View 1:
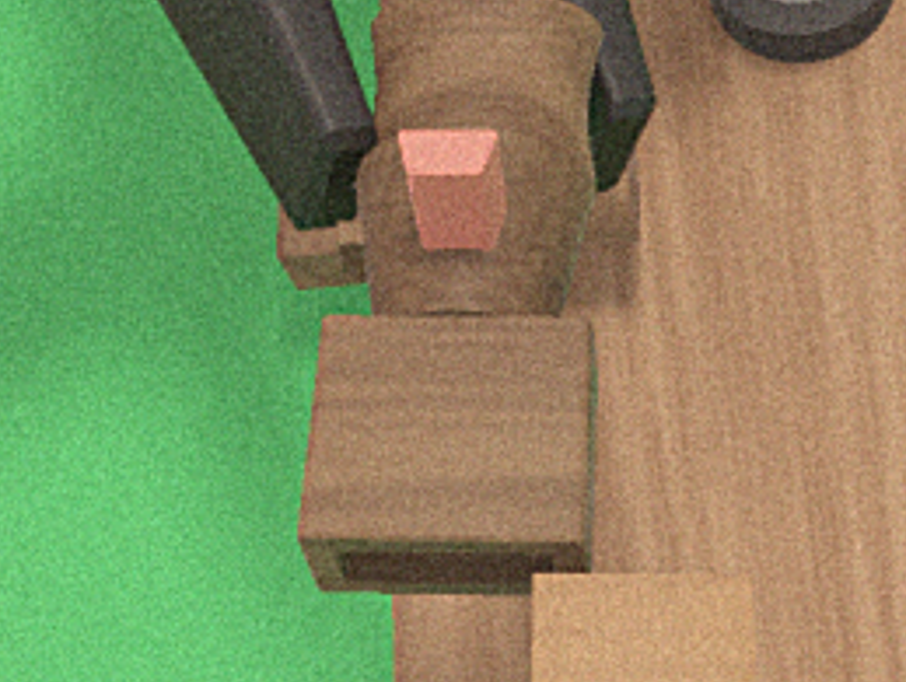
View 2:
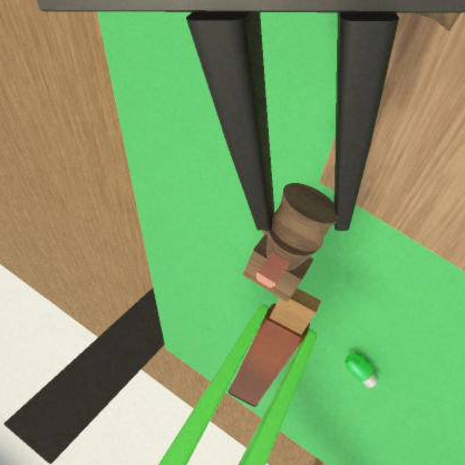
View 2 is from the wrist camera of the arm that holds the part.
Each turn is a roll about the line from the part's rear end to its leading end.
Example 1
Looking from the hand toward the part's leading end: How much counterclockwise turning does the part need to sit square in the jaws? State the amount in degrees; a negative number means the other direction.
23

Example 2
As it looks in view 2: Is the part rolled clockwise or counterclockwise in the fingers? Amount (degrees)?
23° clockwise

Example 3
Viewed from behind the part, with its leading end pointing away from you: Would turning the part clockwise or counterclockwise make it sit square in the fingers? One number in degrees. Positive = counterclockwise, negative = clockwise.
23

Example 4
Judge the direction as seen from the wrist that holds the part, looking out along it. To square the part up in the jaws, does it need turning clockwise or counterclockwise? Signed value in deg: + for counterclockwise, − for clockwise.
23
